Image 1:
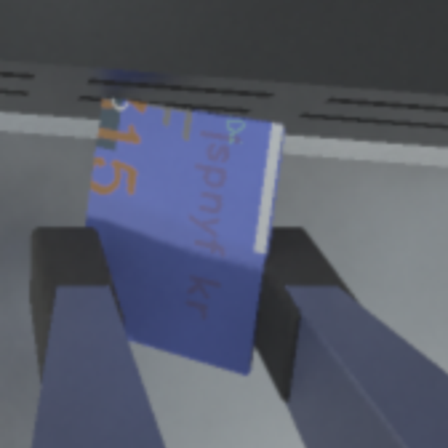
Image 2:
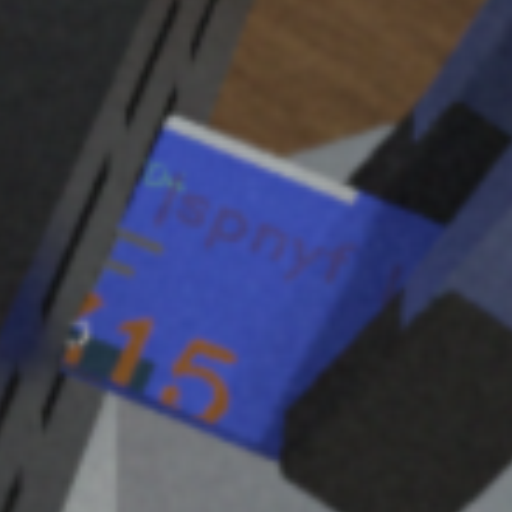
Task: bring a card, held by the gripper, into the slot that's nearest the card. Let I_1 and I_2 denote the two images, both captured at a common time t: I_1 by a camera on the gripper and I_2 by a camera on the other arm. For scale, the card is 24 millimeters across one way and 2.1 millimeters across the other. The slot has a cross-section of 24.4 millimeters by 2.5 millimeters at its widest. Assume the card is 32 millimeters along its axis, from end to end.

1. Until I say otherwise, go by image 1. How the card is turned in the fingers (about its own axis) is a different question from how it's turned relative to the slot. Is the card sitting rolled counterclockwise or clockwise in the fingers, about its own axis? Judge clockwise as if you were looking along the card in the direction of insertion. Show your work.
Across its leading end, its midline runs from (105, 96) to (284, 124)
Square in the fingers, that would run from (101, 97) to (280, 121)
So it's rolled about 30° counterclockwise
Answer: counterclockwise

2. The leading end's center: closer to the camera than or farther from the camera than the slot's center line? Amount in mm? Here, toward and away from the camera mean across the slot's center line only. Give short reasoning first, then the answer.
Image 1: leading end at (190, 109), slot at (180, 88)
Image 2: leading end at (113, 238), slot at (77, 235)
Let g be the gap along the axis, d the offset away from image 1's camera, and s the offset to the right in image 1
s ≈ 1.4 mm
In image 1 it looks 2.8 mm out along the axis: 0.97 g + 0.25 d = 2.8
In image 2 it looks -0.1 mm across the axis (down is positive): 0.71 d - 0.71 s = -0.1
Solving: g = 2.6 mm, d = 1.3 mm
Answer: farther, 1.3 mm

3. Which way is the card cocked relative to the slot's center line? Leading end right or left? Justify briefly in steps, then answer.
Leading end at (190, 109)
30 mm back along its center line: (159, 332)
If it were straight, that would be at (188, 346)
The difference has a component of 29.8 px left
At about 8.05 px/mm, that's 29.8 / 8.05 = 3.7 mm
Its back end leans asin(3.7 / 30) = 7° that way, so its leading end points right
Answer: right

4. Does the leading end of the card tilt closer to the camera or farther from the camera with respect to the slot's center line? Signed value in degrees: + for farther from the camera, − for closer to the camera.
-16

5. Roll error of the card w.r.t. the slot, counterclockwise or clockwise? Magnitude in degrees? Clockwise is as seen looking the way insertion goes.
counterclockwise, 28°
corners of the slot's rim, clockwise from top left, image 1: (89, 78), (275, 93), (269, 97), (86, 83)
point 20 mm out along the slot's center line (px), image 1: (178, 241)
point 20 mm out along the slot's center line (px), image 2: (330, 264)
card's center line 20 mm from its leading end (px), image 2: (348, 336)
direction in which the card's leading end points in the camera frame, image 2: [-0.92, -0.39, 0.11]
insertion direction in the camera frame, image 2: [-0.97, -0.12, 0.23]
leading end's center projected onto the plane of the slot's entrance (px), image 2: (81, 234)
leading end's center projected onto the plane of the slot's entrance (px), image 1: (190, 90)

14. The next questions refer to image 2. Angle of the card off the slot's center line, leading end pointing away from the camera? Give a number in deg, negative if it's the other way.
-6

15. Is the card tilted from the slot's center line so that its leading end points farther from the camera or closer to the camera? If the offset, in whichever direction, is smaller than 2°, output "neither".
closer
